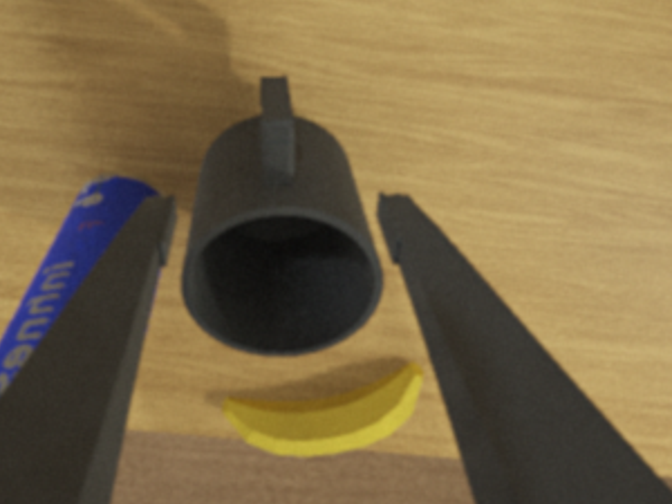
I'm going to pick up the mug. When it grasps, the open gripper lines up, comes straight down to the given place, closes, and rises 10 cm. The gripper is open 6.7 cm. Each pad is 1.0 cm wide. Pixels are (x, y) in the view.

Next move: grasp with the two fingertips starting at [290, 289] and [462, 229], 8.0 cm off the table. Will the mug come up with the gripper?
No
